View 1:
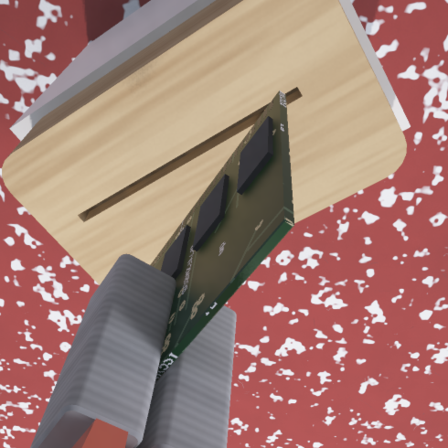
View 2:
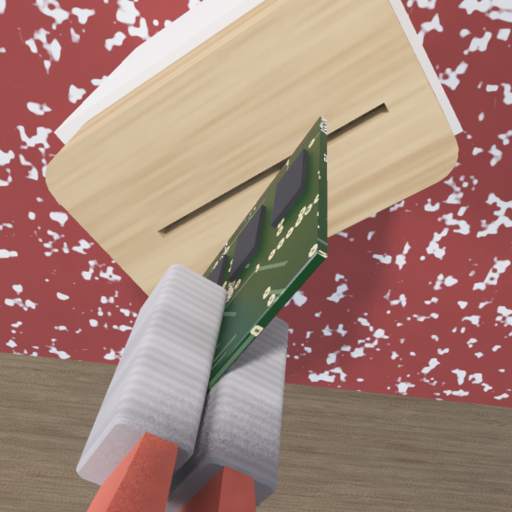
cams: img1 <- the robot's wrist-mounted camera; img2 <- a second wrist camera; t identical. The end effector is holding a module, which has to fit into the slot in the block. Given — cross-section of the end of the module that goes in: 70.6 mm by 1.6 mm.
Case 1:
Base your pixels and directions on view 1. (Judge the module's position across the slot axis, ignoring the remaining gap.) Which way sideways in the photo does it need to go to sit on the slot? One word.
left
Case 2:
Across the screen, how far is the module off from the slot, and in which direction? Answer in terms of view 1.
4.7 mm to the right
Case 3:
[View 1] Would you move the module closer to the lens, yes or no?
No
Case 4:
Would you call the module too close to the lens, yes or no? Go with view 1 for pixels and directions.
Yes
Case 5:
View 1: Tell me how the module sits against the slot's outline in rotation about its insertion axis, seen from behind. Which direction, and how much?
Counterclockwise, 23.4 degrees
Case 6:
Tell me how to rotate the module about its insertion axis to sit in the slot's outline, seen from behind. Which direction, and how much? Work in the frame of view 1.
Clockwise, 23.4 degrees
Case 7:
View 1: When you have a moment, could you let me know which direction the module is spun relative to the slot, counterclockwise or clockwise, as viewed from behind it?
Counterclockwise
